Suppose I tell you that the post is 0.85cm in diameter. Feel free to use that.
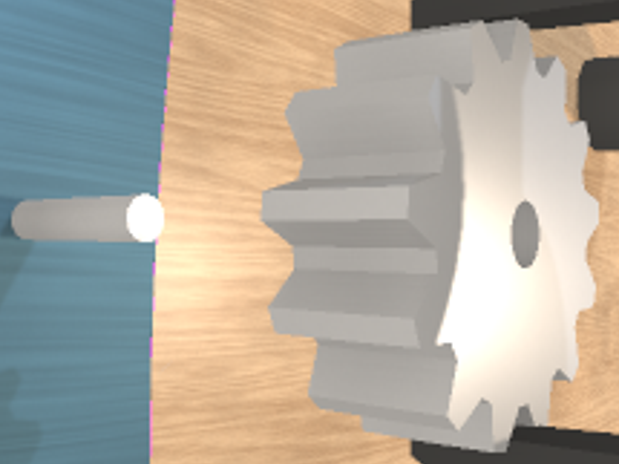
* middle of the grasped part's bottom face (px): (396, 234)
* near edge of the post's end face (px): (127, 218)
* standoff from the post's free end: 51 mm
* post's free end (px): (145, 218)
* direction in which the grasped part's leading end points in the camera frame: [-0.82, 0.00, 0.57]
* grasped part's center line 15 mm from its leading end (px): (491, 234)
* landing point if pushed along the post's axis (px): (163, 232)
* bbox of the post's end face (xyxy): [127, 194, 163, 242]
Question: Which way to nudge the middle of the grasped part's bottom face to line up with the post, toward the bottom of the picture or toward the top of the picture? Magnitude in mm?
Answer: 3 mm up
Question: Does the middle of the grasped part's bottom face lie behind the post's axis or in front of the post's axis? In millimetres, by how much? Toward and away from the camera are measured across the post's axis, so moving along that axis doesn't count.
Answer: 4 mm behind
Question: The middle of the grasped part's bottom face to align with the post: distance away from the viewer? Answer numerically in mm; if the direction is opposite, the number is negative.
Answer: -4
